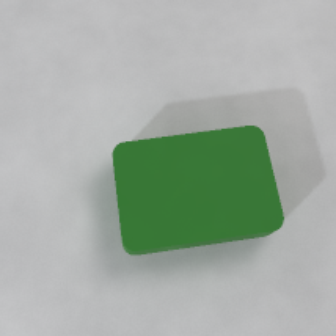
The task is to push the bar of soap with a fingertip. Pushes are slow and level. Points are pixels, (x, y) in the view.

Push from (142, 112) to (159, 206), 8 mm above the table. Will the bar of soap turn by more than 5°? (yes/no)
yes

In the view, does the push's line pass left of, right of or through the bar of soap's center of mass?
Left of it

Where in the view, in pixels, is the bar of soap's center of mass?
(194, 189)

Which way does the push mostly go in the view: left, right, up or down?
down
